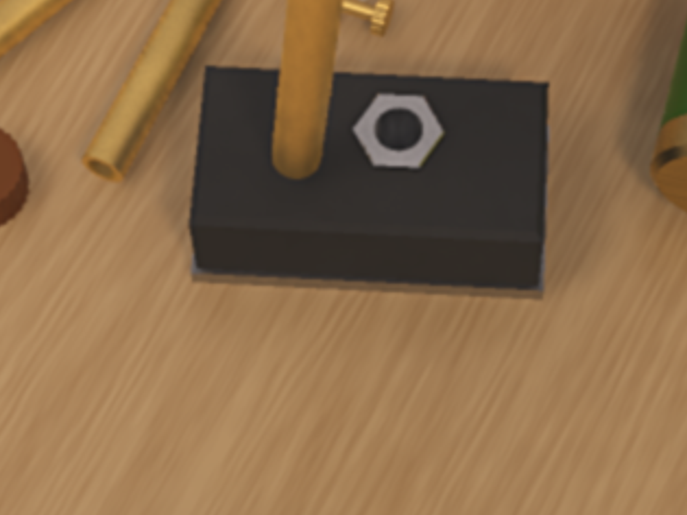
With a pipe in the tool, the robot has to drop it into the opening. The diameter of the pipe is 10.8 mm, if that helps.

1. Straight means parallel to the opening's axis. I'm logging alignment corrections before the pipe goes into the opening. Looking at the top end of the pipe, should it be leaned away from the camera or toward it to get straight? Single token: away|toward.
away
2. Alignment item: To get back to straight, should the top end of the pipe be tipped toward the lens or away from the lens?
The top end should be tipped 5° away from the lens.
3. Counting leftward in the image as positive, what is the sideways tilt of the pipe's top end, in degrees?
-5°
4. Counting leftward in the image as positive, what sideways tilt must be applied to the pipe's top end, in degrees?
5°
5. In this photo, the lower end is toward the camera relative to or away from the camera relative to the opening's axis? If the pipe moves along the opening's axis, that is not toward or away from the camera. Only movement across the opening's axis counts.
Toward
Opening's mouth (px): (398, 129)
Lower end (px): (296, 156)
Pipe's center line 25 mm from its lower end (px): (301, 110)
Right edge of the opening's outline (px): (423, 128)
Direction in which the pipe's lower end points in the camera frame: [-0.09, 0.38, 0.92]
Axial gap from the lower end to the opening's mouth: 2.7 mm
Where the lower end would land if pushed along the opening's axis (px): (296, 161)
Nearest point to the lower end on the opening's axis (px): (398, 123)
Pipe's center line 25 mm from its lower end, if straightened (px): (291, 102)
